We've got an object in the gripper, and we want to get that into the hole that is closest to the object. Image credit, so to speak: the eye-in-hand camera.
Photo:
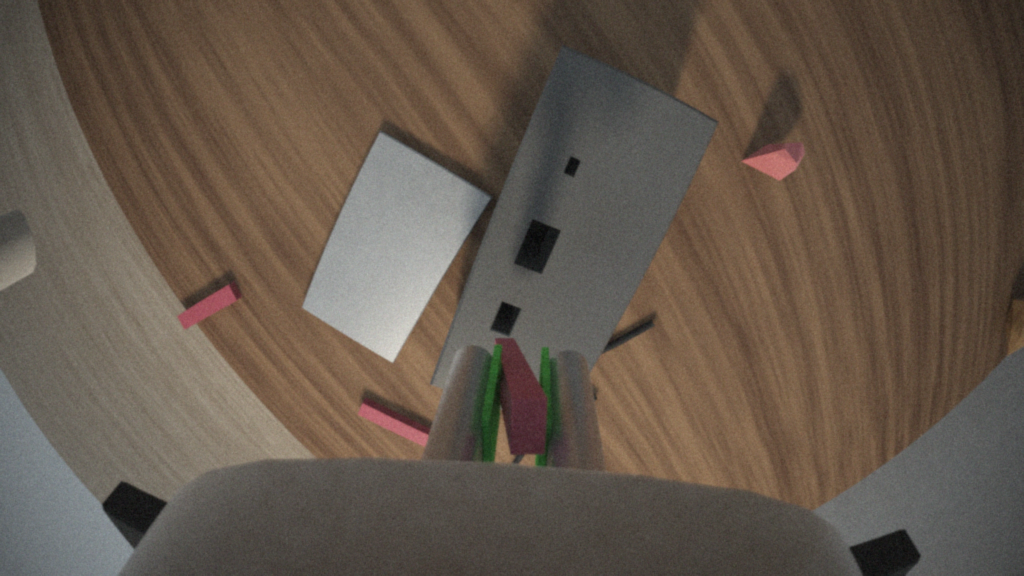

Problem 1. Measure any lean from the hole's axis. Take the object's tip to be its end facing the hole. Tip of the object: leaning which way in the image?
Left
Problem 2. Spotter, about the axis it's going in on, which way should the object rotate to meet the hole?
Clockwise
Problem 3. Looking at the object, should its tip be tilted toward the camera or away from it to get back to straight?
toward
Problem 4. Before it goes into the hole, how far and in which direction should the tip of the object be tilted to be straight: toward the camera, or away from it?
20.9° toward the camera
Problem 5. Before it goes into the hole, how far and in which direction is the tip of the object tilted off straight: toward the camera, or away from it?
20.9° away from the camera
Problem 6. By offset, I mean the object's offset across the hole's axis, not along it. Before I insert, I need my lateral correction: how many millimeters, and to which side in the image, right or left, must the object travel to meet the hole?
0.9 mm, left
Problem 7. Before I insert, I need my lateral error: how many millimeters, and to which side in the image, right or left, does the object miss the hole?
0.9 mm, right
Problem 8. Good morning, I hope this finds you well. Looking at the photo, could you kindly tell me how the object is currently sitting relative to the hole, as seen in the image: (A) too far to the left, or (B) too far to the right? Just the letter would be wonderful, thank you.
B
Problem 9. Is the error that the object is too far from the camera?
Yes
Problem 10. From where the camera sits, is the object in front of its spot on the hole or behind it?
behind
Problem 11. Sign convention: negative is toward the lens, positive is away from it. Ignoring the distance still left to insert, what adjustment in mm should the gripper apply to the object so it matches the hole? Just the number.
-3.4
